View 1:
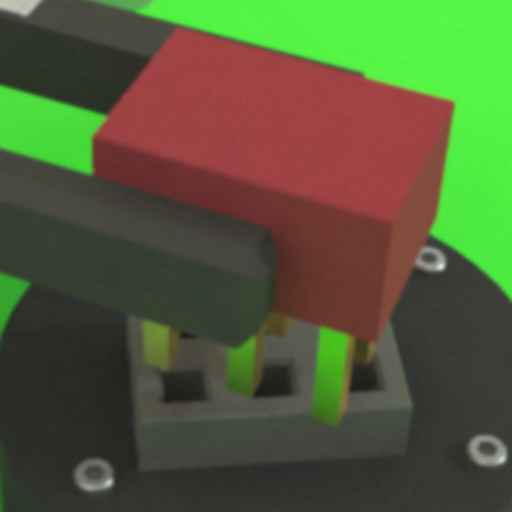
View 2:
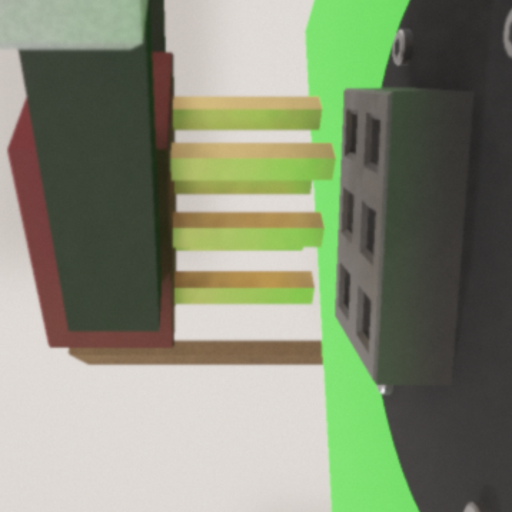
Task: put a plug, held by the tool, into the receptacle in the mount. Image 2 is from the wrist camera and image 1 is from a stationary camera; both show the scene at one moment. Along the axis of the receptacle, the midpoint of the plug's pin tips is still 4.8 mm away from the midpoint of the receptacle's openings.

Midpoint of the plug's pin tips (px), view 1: [260, 355]
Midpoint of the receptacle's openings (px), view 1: [265, 346]
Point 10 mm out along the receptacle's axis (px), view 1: [268, 295]
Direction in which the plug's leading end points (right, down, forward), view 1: [-0.03, 0.76, 0.65]
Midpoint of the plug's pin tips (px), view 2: [315, 203]
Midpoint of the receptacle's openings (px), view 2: [356, 222]
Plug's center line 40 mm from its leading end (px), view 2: [48, 203]
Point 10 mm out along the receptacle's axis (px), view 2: [286, 222]
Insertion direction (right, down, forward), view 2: [1.00, 0.00, 0.00]
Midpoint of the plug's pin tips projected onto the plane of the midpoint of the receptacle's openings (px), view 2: [347, 203]
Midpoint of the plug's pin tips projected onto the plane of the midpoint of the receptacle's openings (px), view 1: [258, 379]

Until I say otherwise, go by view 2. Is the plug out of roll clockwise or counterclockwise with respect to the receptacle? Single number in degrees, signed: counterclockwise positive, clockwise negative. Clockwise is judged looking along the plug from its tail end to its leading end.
-29

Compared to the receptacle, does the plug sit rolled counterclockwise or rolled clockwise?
Clockwise

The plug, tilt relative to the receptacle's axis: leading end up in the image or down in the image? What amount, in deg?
0°

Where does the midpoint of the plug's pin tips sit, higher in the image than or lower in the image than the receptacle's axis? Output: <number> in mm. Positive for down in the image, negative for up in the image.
-2.9

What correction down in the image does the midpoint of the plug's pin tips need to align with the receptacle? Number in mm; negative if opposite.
2.9

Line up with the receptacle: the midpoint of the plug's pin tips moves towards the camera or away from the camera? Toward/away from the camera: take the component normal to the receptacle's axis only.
Towards

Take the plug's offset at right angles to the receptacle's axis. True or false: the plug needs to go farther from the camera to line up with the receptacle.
False

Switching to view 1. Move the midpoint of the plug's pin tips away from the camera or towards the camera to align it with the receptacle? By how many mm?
Away, 6.4 mm

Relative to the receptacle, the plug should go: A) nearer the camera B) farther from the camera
B

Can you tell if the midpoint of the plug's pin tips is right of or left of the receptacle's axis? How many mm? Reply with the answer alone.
Left, 0.6 mm
